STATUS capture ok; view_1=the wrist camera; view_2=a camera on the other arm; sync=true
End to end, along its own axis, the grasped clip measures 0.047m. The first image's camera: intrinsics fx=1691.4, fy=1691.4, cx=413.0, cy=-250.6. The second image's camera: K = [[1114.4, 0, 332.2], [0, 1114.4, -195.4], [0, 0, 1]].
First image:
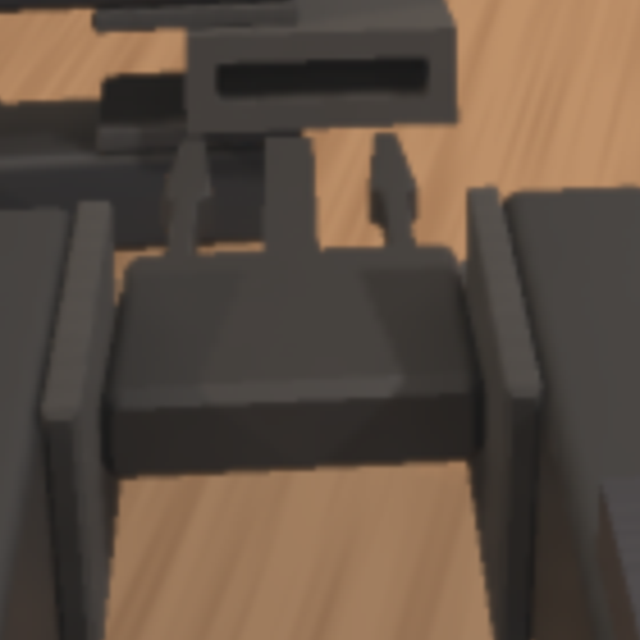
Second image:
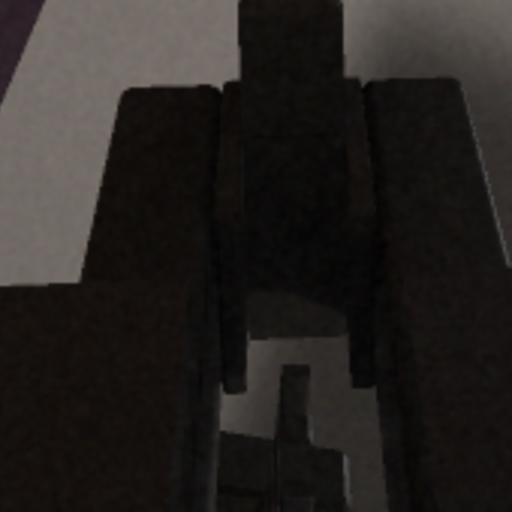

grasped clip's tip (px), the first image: (289, 154)
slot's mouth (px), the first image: (322, 80)
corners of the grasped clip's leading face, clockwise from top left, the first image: (180, 139), (397, 131), (397, 170), (181, 178)
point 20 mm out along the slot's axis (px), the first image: (328, 136)
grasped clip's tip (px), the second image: (297, 425)
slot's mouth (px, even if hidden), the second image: (295, 249)
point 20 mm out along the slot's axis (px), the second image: (298, 375)
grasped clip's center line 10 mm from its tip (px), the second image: (291, 485)
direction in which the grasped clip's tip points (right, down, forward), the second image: [0.09, -0.96, -0.28]
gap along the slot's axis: 24.4 mm
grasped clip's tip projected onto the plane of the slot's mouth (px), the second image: (293, 270)
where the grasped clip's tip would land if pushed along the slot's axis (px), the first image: (287, 84)

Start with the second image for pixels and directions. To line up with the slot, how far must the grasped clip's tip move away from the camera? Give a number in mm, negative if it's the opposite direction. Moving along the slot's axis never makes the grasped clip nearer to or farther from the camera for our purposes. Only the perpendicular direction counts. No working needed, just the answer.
3.9

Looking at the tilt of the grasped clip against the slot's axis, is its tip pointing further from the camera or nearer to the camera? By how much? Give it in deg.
further, 0.1 degrees

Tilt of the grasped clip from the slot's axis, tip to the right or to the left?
right
